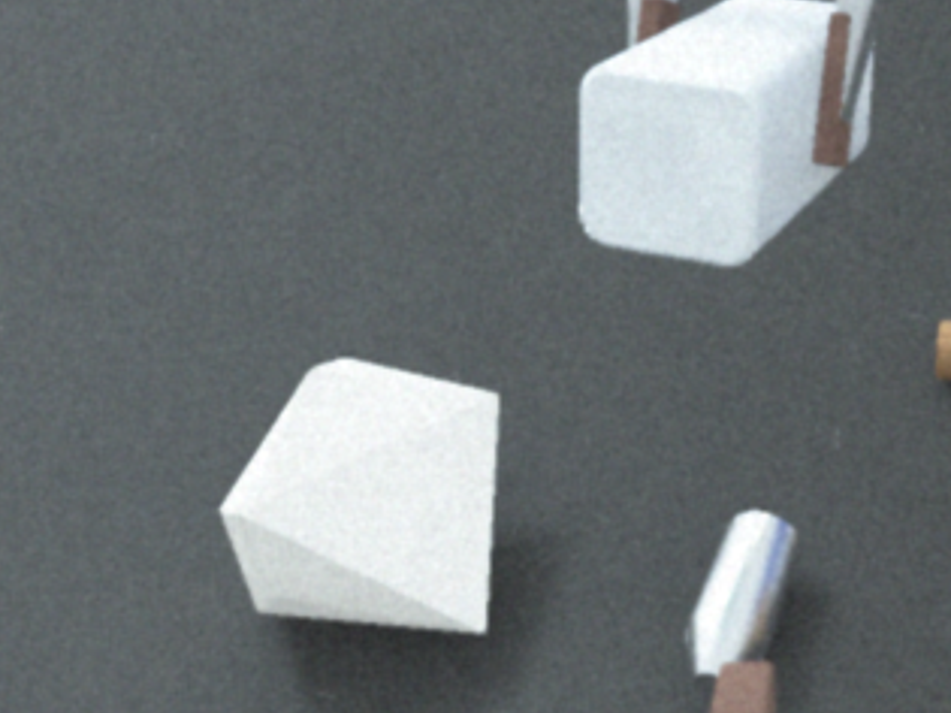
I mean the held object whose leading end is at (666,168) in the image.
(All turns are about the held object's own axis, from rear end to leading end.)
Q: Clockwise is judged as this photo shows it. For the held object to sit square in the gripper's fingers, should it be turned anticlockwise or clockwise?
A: anticlockwise

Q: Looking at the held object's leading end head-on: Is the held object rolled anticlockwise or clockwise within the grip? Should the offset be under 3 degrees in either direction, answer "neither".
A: neither
